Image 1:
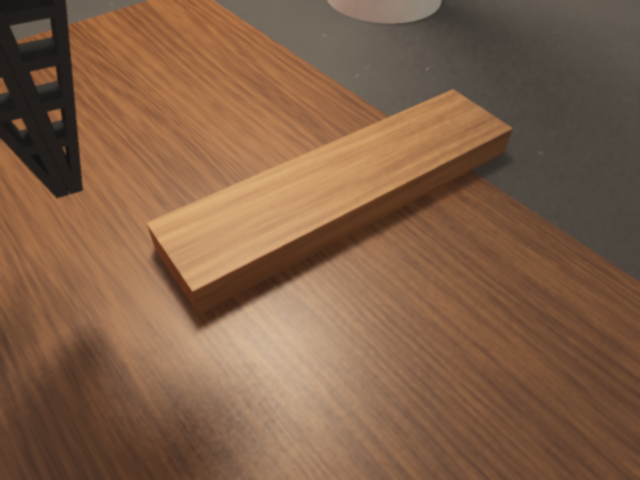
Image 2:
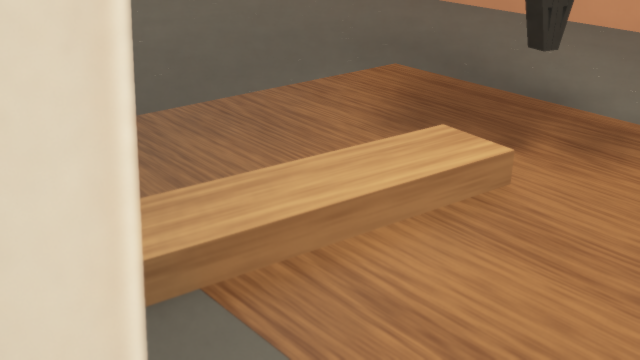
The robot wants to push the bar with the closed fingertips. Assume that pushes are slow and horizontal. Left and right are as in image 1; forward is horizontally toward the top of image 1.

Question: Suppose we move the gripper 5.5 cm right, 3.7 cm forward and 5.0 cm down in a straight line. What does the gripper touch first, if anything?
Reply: The bar
